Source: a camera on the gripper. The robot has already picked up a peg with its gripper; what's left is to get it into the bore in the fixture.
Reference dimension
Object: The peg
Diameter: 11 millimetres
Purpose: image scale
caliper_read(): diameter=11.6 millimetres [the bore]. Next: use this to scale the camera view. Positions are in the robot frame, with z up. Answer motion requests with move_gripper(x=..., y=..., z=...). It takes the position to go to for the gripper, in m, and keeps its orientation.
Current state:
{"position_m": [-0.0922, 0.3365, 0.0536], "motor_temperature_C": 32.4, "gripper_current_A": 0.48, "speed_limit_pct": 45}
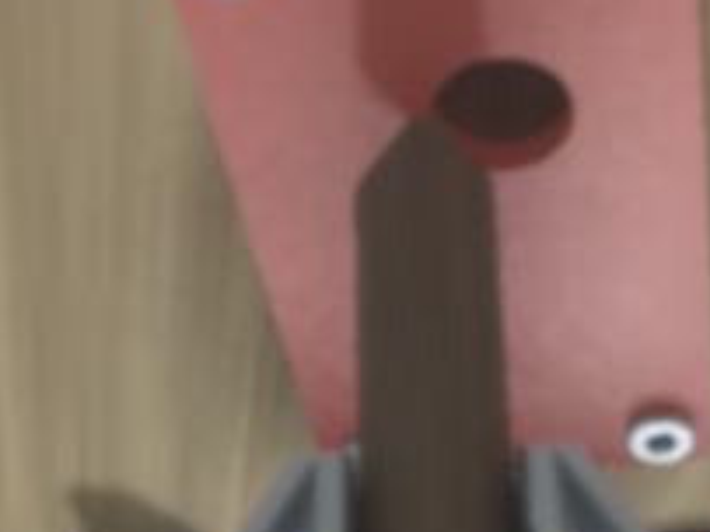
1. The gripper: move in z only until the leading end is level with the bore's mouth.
move_gripper(x=-0.0922, y=0.3365, z=0.0523)
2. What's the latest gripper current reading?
0.48 A
